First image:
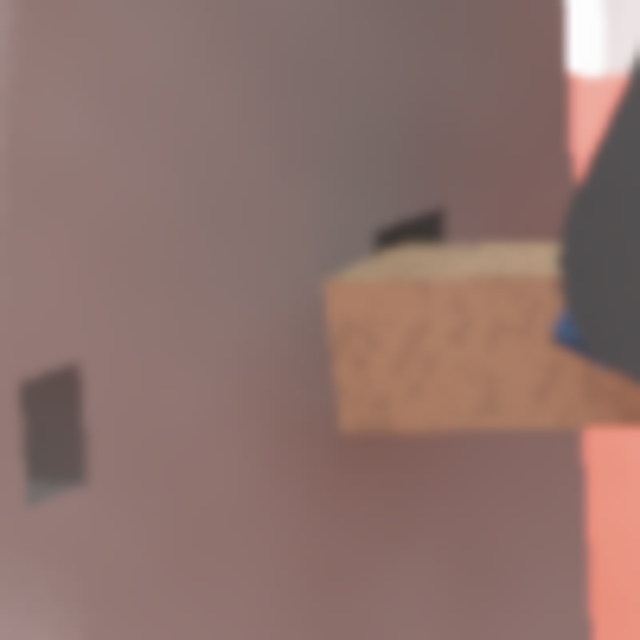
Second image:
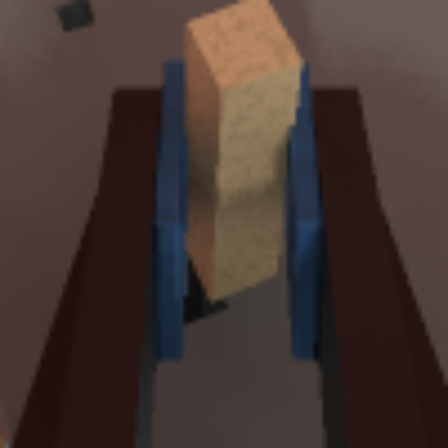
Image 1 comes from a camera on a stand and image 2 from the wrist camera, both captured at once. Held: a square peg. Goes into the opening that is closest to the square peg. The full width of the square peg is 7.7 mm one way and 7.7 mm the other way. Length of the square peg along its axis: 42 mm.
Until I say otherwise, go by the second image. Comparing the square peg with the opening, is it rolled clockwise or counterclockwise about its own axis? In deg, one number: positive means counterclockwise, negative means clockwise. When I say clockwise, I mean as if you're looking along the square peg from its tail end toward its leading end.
4

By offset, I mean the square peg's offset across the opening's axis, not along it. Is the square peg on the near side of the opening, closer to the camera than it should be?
No

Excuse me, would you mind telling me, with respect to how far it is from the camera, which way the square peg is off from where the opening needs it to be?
Too far from the camera

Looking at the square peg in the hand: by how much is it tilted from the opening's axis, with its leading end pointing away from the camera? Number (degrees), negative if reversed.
2

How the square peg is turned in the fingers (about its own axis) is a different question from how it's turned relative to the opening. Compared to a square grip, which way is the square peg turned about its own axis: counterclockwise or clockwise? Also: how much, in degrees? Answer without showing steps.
Counterclockwise, 25°

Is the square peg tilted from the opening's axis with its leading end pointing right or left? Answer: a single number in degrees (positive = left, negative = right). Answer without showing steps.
1
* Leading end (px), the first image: (366, 339)
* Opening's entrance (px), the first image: (412, 298)
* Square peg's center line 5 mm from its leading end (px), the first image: (458, 336)
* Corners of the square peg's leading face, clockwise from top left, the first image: (323, 281), (391, 248), (408, 395), (341, 432)
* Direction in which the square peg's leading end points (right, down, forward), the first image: [-0.77, -0.01, 0.63]
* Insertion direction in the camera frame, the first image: [-0.78, -0.05, 0.62]
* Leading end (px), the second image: (229, 257)
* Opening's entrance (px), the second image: (178, 286)
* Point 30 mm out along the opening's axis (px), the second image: (174, 134)
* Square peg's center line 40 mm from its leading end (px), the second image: (243, 54)
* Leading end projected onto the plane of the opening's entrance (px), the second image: (228, 258)
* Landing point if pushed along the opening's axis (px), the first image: (360, 339)
